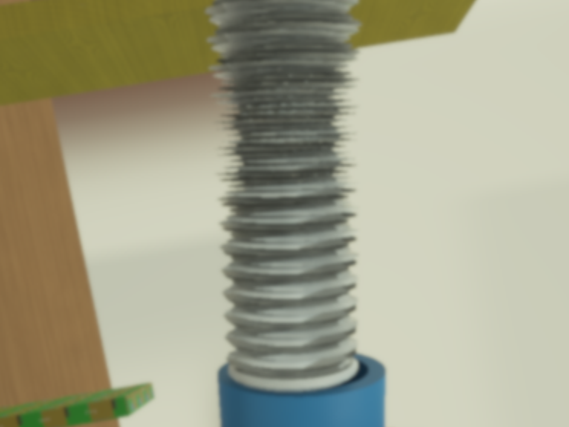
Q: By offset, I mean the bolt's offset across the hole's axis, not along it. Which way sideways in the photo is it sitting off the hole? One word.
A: left
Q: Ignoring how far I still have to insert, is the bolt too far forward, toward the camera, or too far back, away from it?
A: It's too far forward.
